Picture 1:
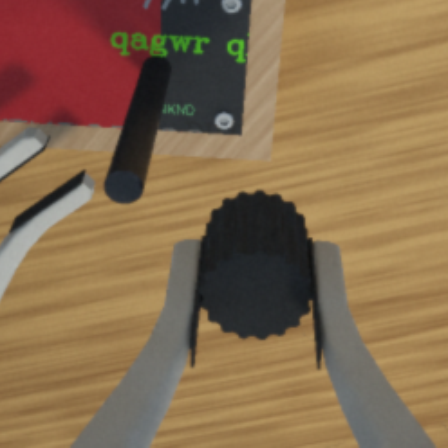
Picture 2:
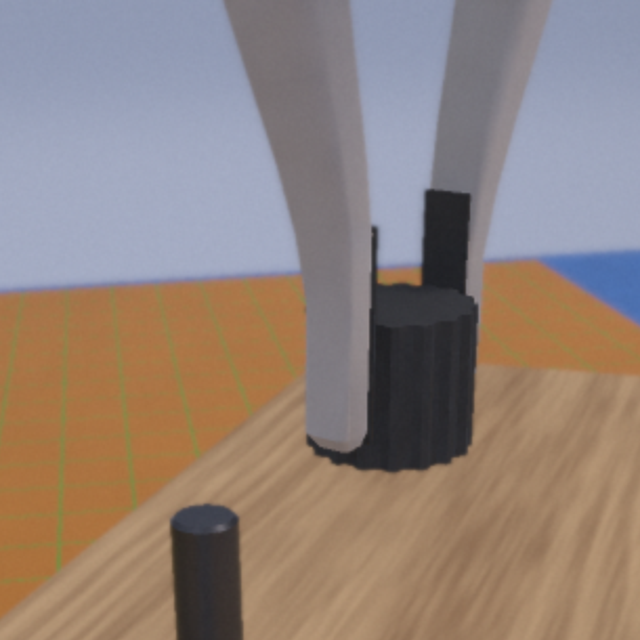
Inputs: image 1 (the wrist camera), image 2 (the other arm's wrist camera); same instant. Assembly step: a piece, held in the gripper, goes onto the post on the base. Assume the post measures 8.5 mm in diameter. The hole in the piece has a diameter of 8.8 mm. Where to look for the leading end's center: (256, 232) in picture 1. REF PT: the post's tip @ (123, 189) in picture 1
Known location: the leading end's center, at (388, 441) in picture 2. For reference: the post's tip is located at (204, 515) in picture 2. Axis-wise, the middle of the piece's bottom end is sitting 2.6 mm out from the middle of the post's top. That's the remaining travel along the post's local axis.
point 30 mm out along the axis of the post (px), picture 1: (94, 291)
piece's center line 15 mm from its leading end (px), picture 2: (390, 331)
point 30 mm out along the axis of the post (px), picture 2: (193, 270)
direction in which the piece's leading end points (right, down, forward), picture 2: [0.04, 0.92, 0.39]
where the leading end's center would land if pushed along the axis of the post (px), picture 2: (388, 460)
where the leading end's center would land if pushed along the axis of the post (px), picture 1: (256, 224)

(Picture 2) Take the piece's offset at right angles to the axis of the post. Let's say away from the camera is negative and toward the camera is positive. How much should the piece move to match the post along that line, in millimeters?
+18 mm

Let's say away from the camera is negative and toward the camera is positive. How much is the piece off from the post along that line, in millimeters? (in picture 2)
-18 mm

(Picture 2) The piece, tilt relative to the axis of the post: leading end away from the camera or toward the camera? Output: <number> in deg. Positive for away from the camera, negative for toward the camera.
1
